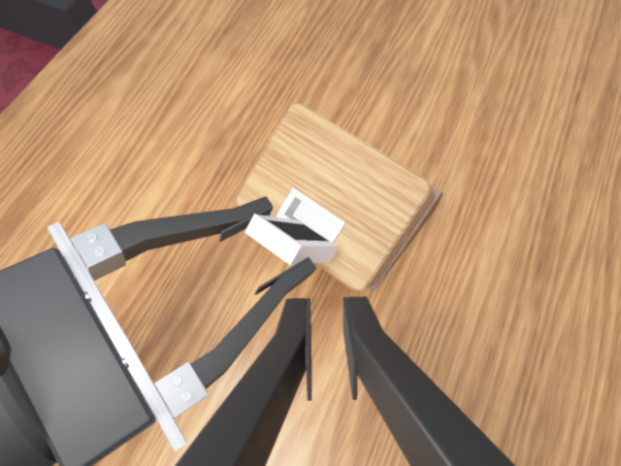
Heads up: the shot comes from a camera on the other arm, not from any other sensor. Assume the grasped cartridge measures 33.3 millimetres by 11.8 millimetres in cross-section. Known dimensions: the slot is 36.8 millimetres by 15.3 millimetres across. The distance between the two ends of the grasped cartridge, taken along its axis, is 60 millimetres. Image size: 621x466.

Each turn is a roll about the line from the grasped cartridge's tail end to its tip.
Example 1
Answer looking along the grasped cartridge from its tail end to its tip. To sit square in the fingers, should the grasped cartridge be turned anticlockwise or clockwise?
clockwise
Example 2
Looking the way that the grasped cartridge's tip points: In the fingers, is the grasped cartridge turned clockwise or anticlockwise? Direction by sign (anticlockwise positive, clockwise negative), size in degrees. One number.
22
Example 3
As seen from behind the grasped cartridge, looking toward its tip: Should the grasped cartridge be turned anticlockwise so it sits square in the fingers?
no
